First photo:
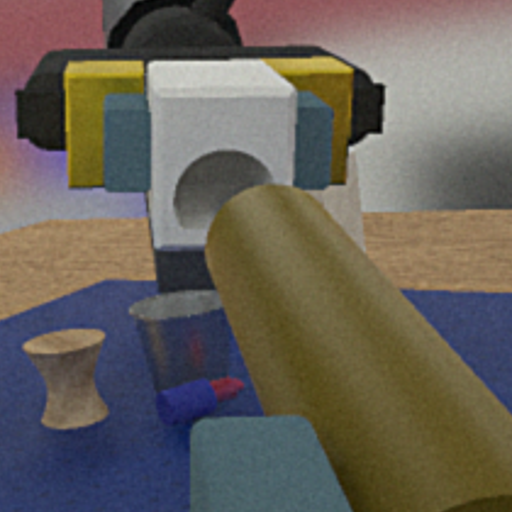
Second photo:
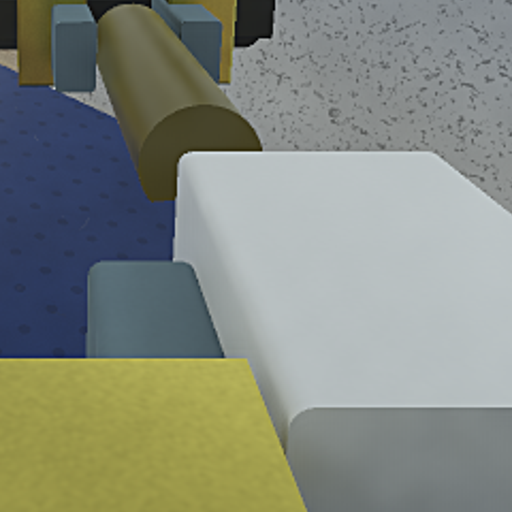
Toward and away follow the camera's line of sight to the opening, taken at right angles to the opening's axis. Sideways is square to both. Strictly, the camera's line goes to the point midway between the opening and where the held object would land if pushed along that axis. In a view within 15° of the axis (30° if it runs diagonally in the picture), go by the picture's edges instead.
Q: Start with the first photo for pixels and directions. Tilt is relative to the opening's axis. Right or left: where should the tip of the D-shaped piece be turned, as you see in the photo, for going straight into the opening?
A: right

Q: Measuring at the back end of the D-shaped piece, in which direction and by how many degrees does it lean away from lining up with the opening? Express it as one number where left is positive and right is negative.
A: -2°

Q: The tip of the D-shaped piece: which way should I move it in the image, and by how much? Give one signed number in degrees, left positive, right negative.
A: -2°

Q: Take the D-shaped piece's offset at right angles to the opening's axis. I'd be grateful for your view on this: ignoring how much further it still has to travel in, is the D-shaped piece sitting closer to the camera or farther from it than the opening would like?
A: closer

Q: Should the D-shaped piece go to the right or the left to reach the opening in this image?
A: The left

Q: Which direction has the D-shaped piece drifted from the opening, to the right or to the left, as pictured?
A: It has drifted to the right.

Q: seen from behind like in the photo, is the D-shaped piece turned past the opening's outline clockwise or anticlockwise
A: clockwise
